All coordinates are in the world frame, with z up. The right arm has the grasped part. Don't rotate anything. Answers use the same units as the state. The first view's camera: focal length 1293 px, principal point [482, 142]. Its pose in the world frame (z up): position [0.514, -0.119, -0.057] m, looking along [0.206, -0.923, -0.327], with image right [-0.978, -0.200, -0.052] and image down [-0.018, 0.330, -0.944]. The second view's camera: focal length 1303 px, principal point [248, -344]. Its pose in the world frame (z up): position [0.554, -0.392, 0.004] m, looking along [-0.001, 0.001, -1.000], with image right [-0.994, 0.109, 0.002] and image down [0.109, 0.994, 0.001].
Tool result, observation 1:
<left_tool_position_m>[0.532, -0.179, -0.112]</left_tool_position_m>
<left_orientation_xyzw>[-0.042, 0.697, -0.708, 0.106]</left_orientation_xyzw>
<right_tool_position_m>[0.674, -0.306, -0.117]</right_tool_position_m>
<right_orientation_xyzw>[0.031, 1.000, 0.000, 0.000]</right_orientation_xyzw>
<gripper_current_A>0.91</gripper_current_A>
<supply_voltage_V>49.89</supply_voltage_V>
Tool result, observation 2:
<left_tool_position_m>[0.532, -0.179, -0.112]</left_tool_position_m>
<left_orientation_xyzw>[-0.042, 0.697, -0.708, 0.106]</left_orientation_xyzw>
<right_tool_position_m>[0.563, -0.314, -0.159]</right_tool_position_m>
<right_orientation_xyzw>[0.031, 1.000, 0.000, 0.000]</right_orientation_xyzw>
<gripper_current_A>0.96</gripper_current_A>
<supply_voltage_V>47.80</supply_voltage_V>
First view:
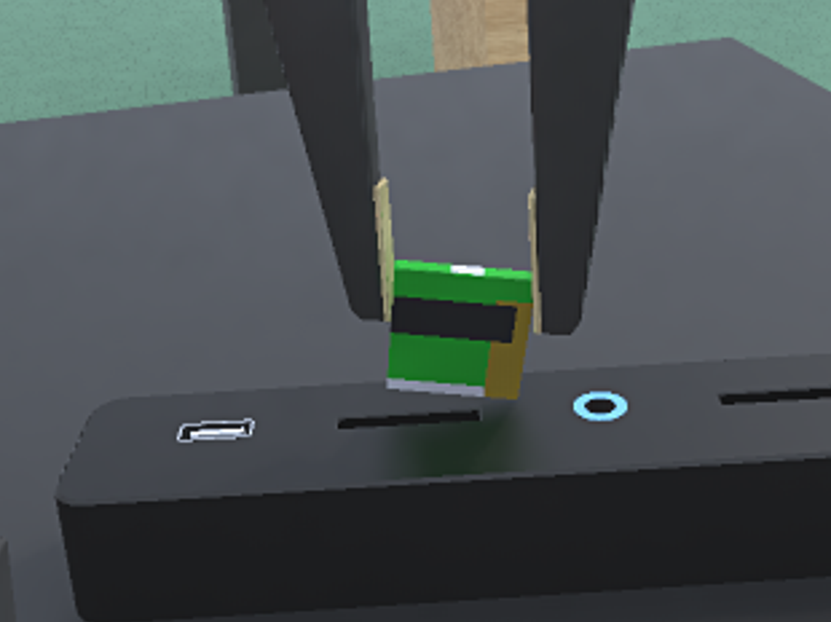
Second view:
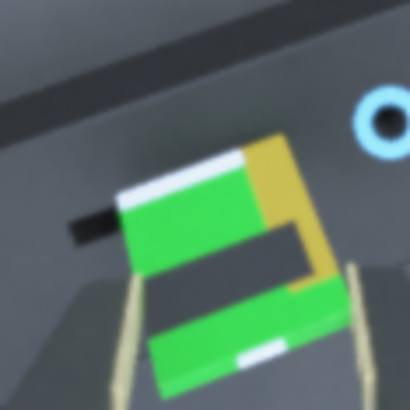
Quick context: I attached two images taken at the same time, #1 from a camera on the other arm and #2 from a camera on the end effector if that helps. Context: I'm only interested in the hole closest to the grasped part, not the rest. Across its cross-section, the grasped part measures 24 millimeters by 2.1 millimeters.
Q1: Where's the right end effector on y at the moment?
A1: -0.314
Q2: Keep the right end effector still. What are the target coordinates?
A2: [0.563, -0.314, -0.159]
